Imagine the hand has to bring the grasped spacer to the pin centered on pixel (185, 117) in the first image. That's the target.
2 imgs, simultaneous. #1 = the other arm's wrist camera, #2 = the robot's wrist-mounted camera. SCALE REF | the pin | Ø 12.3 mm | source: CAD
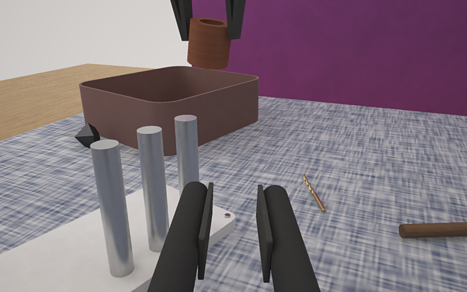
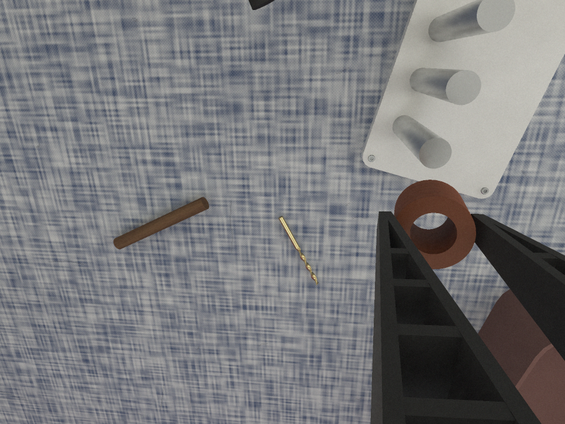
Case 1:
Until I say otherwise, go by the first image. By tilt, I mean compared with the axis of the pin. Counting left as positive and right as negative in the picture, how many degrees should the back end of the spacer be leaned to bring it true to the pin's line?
7°

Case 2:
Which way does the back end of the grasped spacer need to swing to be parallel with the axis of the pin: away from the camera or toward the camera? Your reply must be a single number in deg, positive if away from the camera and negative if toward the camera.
8

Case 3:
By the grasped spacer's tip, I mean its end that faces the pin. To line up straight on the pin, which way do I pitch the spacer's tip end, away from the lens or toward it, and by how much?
Toward the lens, 8°

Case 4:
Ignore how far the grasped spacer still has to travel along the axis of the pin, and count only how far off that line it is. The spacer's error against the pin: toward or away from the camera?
Away

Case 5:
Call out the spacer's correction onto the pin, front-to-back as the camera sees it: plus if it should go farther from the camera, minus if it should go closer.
-9 mm
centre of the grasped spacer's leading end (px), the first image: (207, 63)
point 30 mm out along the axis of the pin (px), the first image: (182, 62)
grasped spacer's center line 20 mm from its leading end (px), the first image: (211, 25)
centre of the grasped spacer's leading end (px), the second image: (428, 211)
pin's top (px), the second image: (435, 153)
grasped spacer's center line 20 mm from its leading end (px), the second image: (432, 231)
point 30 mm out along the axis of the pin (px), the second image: (459, 174)
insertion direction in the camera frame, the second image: [0.11, -0.37, 0.92]
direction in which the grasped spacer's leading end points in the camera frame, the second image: [0.29, -0.30, 0.91]
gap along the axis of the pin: 28 mm
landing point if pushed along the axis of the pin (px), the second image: (412, 186)
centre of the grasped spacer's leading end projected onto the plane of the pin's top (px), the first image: (208, 112)
